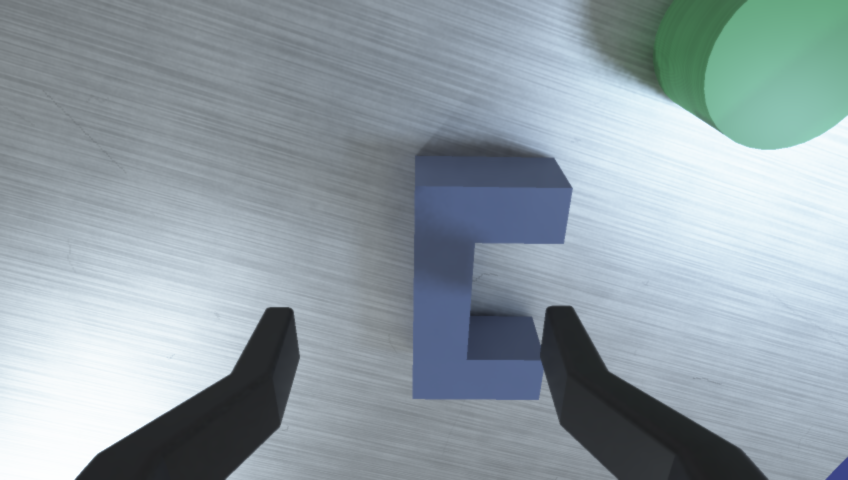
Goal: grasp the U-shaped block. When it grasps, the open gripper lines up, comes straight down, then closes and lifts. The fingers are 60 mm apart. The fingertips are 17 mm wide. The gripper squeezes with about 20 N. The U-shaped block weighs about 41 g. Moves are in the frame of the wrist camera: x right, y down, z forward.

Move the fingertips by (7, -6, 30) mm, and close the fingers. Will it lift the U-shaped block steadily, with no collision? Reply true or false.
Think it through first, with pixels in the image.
Open fingertips: (343, 299) and (545, 298)
Their height above the table: 18 mm
Way in: clear.
The fingers overlap it by 5 mm from their tips.
Width at the pads: 16 mm
Once gripped, the pads press on it head-on.
Weight: about 41 g
Center of mass: (466, 283), 8 mm horizontally from the middle of where it's gripped
The pads can hold that.
Answer: true

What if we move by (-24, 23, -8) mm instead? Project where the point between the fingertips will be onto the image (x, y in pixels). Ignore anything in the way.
(313, 437)

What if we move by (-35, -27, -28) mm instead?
(236, 219)

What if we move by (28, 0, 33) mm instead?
(512, 315)

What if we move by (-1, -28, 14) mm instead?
(415, 220)
